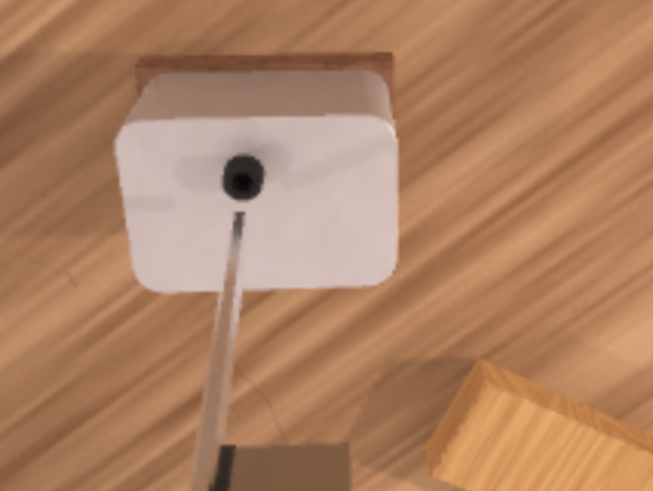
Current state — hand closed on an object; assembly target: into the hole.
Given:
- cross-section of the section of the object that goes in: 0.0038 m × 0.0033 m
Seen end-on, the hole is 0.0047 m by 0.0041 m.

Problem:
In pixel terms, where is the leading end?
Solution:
(240, 218)
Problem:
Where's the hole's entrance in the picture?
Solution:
(242, 183)
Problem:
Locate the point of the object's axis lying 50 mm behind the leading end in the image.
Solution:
(217, 387)
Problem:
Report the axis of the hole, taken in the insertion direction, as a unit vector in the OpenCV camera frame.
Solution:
[-0.07, -0.42, 0.91]
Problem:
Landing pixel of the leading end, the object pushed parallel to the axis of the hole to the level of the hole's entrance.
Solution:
(241, 212)
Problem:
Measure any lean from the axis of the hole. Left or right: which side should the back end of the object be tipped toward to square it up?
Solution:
Left
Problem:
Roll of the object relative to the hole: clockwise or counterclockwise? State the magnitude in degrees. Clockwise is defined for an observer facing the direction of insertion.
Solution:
Hard to tell from this view: somewhere between 16 degrees clockwise and 25 degrees counterclockwise. A closer look or another angle would help.
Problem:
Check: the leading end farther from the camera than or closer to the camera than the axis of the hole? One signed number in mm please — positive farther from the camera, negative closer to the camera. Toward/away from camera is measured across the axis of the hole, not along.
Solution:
6
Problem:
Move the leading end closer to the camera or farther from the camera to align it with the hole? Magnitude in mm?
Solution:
closer, 6 mm
